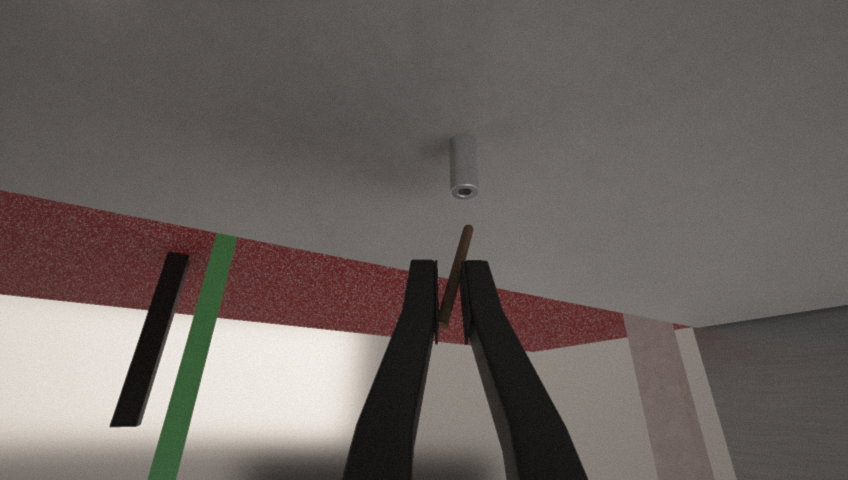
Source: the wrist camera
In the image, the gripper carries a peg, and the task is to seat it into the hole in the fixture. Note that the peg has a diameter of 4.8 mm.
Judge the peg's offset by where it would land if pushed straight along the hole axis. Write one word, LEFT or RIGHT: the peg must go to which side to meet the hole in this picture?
LEFT
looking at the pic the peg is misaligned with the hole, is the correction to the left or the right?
to the left
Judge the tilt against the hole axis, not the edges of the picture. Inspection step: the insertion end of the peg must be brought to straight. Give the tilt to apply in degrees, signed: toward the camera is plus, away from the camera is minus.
18°
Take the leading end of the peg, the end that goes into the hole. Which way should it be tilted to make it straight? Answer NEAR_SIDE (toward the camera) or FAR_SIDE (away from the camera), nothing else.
NEAR_SIDE
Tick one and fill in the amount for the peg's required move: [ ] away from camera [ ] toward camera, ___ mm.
Toward camera, 25.5 mm
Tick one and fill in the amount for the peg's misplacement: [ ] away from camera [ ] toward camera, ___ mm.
Away from camera, 25.5 mm
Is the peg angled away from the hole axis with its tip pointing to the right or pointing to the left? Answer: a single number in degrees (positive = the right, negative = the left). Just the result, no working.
+13
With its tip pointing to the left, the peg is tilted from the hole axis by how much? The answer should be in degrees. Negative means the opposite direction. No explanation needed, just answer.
-13
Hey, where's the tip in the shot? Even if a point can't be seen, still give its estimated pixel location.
(469, 225)
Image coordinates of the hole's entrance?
(464, 192)
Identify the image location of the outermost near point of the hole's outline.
(464, 188)
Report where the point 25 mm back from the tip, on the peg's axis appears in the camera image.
(457, 268)
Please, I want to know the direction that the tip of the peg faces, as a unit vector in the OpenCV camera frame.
[0.28, -0.72, 0.64]
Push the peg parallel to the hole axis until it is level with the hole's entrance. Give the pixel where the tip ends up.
(469, 221)
